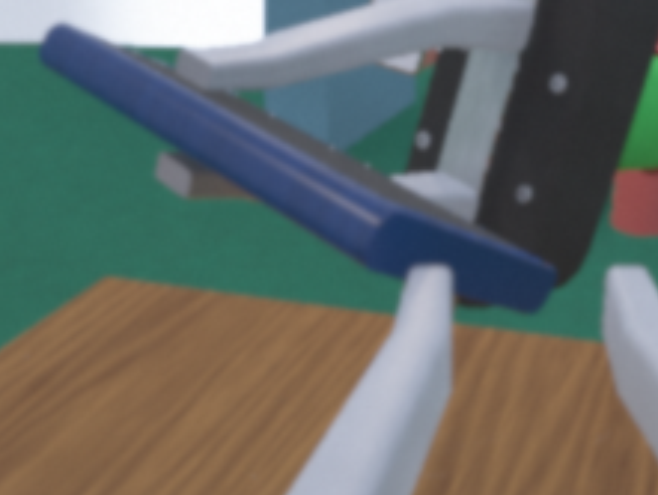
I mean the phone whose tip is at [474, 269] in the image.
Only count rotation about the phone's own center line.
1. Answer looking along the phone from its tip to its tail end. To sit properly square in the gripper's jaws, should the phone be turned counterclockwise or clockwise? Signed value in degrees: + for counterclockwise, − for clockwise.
19.0
